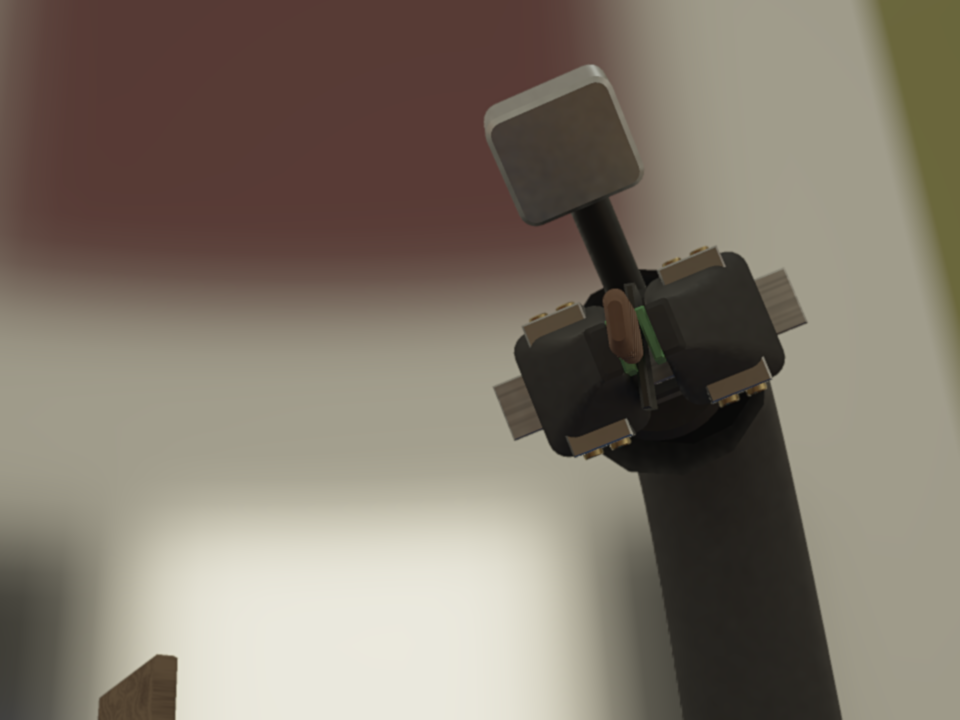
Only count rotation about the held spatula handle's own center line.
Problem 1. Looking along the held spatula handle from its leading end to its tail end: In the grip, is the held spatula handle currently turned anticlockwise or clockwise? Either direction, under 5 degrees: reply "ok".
Clockwise
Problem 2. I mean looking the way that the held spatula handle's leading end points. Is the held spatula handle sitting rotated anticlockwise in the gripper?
Yes
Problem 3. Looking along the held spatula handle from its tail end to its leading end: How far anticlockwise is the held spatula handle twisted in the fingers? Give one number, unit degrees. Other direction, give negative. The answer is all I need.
14
